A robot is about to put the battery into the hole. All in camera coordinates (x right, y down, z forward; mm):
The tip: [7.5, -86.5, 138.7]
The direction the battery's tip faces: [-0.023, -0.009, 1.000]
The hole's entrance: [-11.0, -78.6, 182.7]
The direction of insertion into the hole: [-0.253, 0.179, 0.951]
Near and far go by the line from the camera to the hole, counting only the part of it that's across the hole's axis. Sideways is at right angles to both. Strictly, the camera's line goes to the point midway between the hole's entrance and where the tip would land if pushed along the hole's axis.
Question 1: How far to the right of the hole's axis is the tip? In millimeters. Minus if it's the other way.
6.3
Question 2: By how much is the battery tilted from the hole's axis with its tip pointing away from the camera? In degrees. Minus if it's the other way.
15
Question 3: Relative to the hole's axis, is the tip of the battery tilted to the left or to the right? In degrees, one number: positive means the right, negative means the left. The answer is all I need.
9
